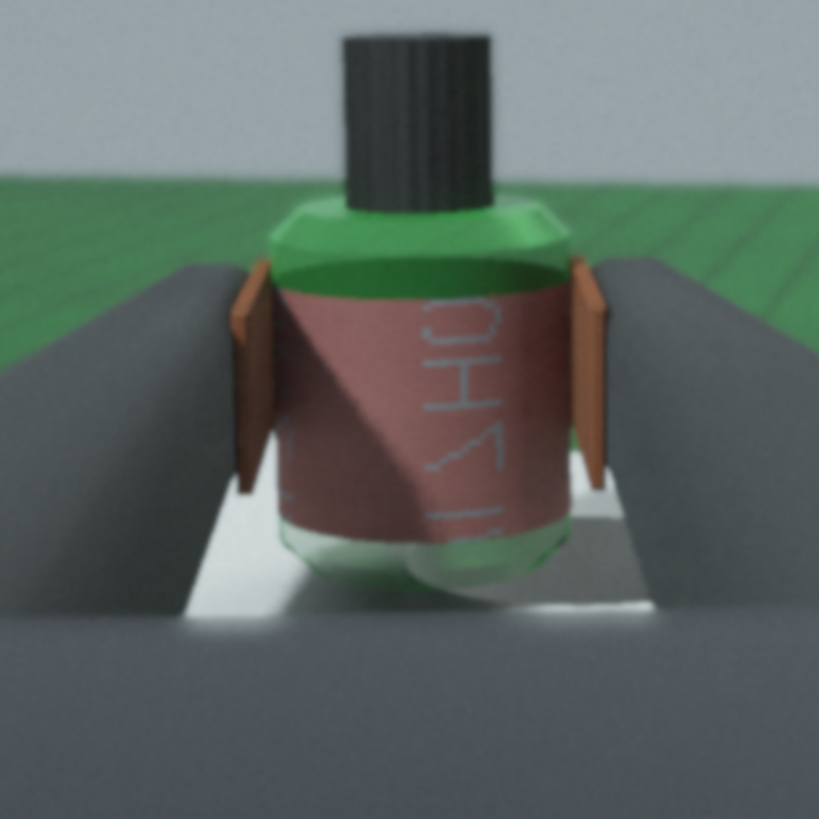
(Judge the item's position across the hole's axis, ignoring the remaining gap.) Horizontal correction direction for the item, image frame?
right

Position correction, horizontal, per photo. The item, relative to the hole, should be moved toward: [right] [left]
Right

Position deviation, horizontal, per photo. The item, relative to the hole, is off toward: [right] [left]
Left

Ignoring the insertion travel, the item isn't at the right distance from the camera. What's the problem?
It's too close to the camera.
